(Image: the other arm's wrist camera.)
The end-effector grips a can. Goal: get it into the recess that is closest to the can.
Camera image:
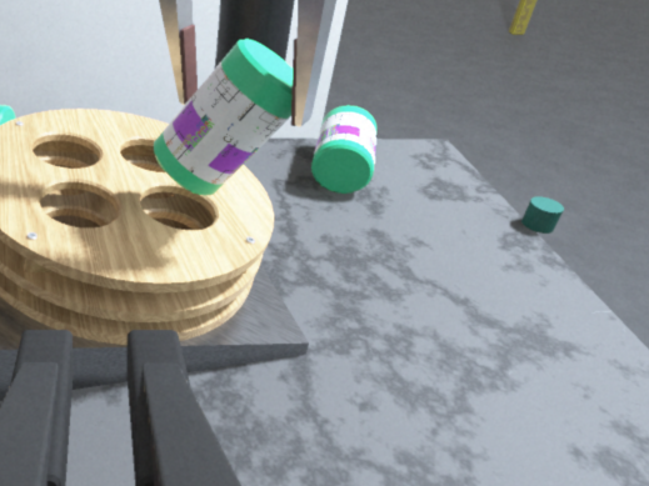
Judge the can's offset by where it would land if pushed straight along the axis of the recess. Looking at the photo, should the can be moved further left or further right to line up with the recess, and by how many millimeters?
Further right, 2.6 mm

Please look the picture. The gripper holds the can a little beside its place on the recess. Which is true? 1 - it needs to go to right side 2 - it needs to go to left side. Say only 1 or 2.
1

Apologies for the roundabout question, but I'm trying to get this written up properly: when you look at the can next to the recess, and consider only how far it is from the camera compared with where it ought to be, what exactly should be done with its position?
Move it farther from the camera

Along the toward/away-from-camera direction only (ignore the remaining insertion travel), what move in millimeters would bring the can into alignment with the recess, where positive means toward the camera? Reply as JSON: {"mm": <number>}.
{"mm": -8.4}

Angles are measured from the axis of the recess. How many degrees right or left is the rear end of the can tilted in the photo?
24.0° right.

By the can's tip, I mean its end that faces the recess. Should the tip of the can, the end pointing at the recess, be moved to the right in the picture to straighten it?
Yes

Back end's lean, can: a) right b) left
a
